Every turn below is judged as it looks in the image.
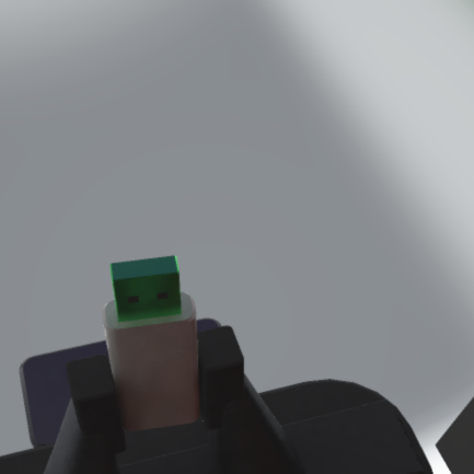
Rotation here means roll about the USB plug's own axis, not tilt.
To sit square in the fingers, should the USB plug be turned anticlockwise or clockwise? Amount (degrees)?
Anticlockwise, 6.8°
